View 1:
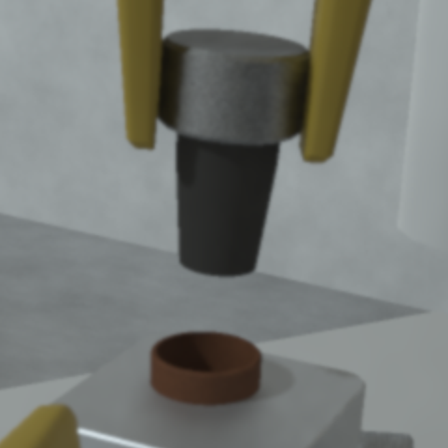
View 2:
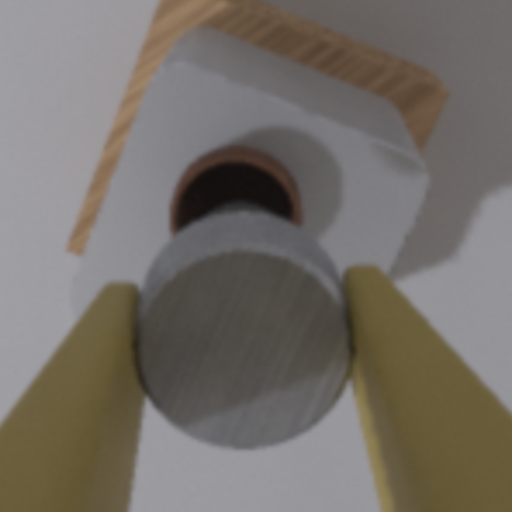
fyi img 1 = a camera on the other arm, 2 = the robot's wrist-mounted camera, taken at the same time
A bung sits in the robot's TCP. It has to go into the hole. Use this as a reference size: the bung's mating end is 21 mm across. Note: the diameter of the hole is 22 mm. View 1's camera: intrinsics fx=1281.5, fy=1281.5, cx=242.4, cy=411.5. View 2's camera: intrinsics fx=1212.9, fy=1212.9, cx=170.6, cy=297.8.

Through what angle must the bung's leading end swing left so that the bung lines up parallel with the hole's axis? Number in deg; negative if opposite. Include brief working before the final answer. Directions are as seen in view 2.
Leading end at (240, 250)
30 mm back along its center line: (242, 310)
If it were straight, that would be at (233, 311)
The difference has a component of 8.6 px right
At about 7.0 px/mm, that's 8.6 / 7.0 = 1.2 mm
Its tail end leans asin(1.2 / 30) = 2° that way, so its leading end points left
Answer: -2
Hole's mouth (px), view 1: (206, 351)
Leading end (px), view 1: (217, 263)
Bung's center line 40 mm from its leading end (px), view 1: (234, 72)
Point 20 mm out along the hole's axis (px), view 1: (210, 264)
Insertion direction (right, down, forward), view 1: [-0.05, 0.90, 0.44]
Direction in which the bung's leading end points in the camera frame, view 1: [-0.09, 0.90, 0.43]
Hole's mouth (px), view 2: (235, 219)
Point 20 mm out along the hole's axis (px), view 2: (230, 251)
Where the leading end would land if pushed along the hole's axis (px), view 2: (243, 218)
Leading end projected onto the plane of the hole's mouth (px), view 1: (213, 351)
